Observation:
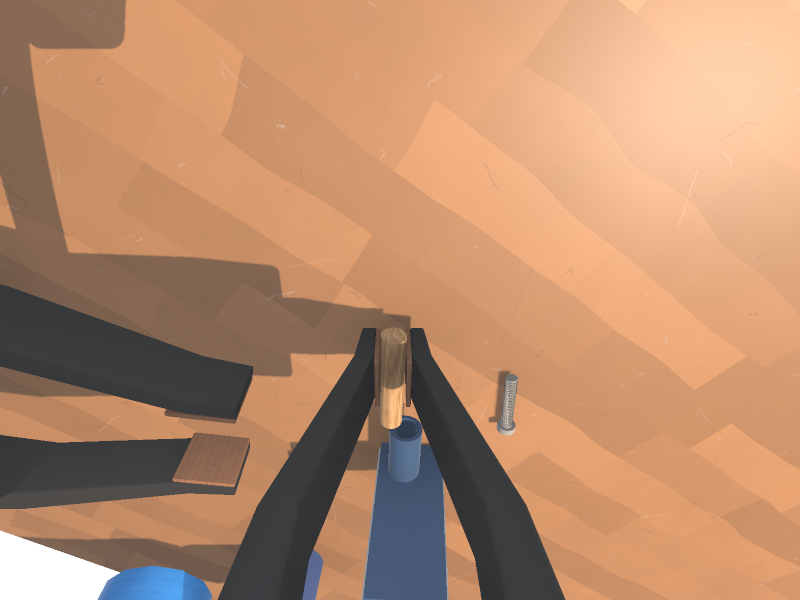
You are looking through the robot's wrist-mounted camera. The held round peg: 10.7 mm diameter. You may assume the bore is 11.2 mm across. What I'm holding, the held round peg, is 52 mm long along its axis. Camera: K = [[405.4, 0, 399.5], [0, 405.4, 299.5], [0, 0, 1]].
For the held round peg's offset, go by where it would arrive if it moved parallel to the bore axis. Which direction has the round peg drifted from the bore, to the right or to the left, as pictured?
It has drifted to the left.

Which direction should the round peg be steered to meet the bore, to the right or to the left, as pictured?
It should be steered to the right.

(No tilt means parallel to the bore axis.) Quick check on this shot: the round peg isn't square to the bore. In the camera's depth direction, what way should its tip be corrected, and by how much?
Toward the camera, 3.2°
